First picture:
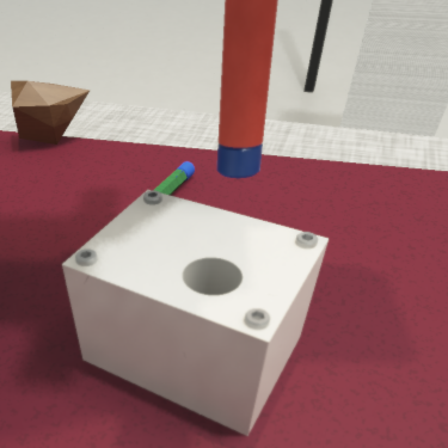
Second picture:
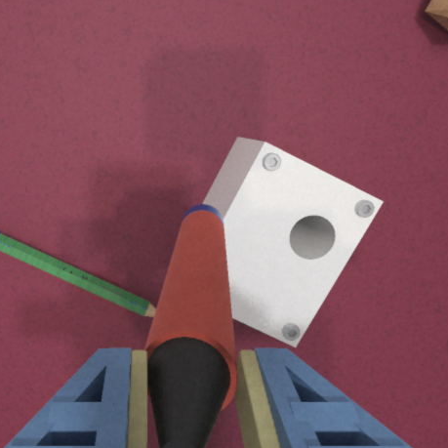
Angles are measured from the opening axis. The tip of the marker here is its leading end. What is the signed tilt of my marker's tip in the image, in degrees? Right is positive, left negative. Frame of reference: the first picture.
2°
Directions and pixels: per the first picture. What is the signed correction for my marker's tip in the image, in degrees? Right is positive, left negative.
-2°
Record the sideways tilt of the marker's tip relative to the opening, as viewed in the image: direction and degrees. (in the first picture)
Right, 2°
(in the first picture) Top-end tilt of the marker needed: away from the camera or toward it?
The top end needs tilting 9° toward the camera.
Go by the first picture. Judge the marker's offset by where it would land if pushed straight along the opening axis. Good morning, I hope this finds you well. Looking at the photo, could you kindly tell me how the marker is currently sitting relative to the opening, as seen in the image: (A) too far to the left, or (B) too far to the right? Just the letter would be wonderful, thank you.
B
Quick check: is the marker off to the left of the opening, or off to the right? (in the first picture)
It's off to the right.
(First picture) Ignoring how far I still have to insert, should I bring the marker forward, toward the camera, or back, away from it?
I should bring it forward.
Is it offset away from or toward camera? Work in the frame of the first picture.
Away
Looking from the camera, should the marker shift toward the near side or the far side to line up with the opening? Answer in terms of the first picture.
Near side
